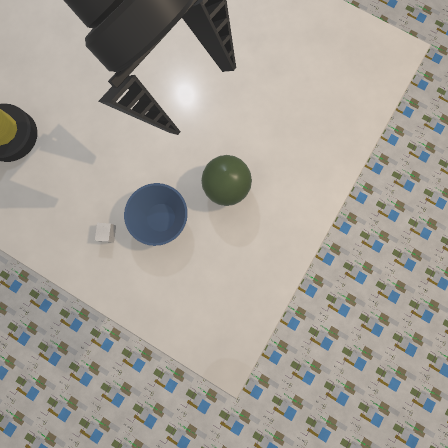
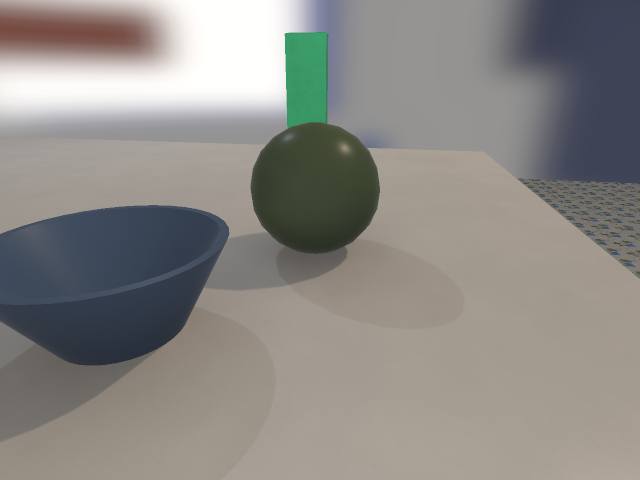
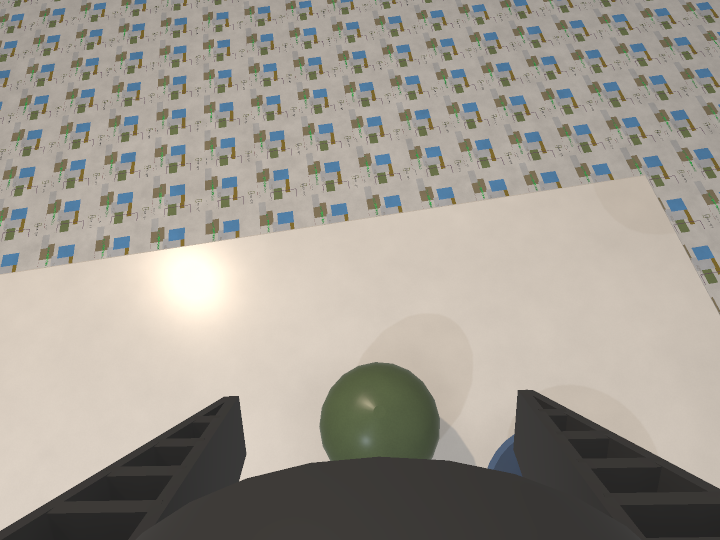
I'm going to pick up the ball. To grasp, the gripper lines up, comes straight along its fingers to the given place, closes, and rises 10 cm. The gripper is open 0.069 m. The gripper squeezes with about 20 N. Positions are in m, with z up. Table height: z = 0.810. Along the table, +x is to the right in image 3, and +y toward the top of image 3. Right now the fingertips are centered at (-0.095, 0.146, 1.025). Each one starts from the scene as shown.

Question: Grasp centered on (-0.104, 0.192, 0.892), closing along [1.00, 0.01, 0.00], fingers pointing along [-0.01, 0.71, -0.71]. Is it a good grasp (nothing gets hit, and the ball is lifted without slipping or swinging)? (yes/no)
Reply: no

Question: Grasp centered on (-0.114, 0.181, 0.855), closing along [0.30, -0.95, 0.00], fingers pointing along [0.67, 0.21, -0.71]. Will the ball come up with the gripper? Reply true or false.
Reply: false
